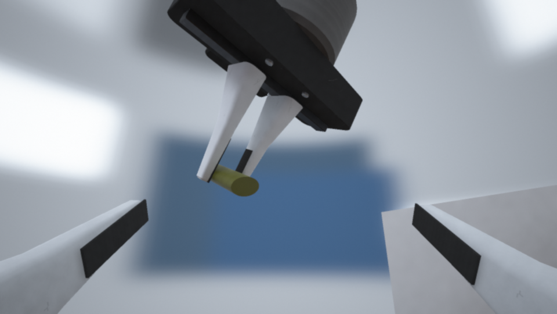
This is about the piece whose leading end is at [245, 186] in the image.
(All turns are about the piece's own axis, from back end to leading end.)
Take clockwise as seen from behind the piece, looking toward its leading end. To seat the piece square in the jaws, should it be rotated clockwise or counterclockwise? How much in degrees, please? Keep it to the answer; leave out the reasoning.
counterclockwise, 19.0°
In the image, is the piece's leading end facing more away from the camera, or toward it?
toward
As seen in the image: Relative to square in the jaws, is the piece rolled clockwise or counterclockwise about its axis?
counterclockwise
